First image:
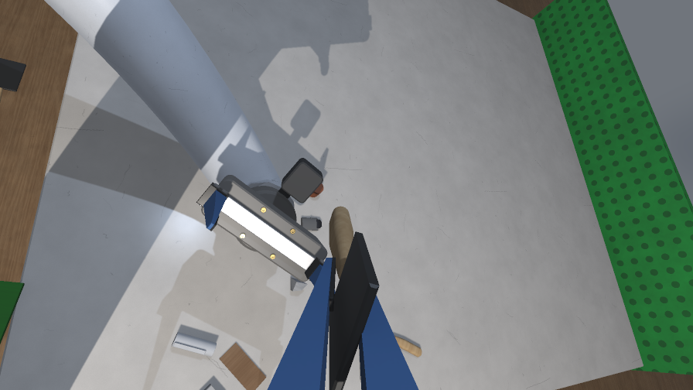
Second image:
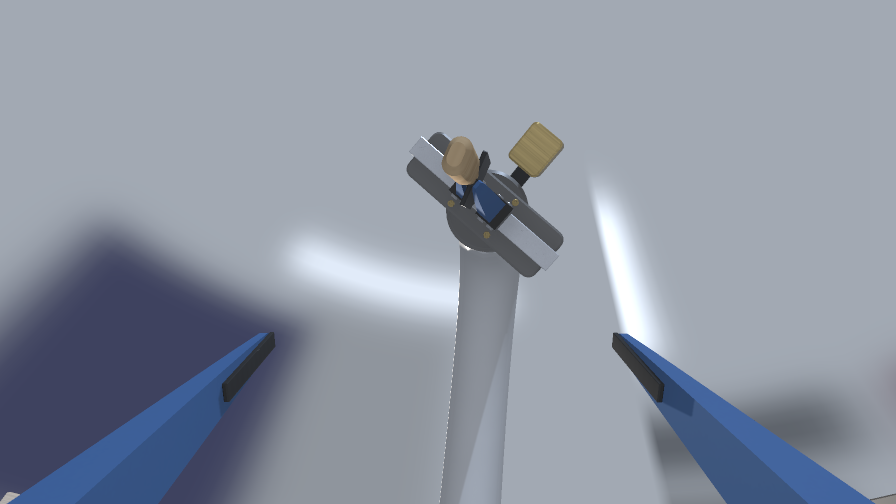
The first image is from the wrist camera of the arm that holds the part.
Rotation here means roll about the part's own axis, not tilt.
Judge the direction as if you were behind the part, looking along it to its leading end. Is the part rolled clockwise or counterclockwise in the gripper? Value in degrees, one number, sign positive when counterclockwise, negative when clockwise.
-17

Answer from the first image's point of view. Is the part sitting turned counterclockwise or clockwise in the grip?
clockwise

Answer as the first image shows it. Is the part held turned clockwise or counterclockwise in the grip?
clockwise
